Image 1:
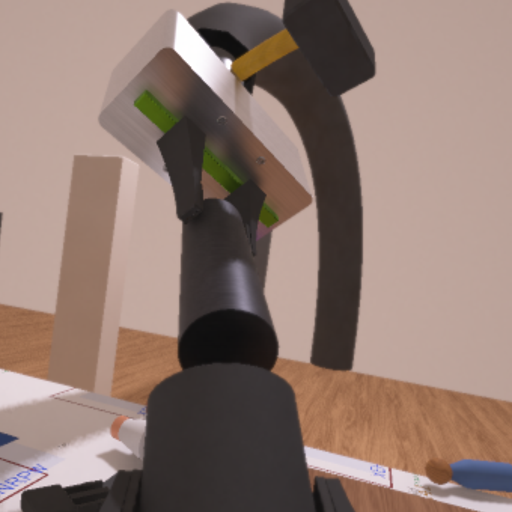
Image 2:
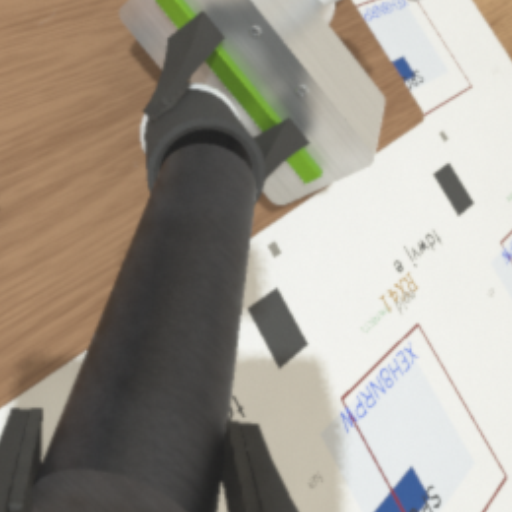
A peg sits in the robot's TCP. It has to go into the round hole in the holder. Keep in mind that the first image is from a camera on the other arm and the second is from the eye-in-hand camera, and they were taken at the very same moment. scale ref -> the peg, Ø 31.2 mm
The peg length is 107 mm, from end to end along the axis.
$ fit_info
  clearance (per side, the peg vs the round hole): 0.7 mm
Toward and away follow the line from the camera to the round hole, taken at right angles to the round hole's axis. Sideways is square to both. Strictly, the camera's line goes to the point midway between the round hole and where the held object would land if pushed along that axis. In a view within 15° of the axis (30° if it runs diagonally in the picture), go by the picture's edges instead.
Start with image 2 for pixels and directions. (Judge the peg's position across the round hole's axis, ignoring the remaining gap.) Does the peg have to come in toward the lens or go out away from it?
out
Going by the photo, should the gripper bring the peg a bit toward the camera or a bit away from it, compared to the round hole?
A bit away from the camera, 2.7 mm.
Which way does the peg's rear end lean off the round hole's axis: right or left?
Left
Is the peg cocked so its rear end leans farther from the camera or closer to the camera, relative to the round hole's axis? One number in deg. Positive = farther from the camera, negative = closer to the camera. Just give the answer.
7
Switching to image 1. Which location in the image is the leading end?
[228, 352]
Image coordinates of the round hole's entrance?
[221, 403]
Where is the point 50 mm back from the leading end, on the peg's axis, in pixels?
[218, 278]
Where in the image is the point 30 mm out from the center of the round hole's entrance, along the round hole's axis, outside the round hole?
[217, 319]
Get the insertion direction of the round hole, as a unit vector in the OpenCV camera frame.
[0.03, 0.72, -0.69]
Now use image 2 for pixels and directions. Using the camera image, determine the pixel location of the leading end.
[206, 187]
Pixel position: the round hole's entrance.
[206, 175]
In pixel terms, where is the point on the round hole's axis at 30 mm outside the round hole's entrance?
[218, 208]
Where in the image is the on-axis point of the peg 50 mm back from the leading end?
[178, 294]
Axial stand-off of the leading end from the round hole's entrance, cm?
1.74 cm
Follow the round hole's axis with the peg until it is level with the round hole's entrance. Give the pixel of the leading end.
[200, 170]
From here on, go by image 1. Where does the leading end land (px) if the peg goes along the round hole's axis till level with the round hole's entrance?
[231, 404]
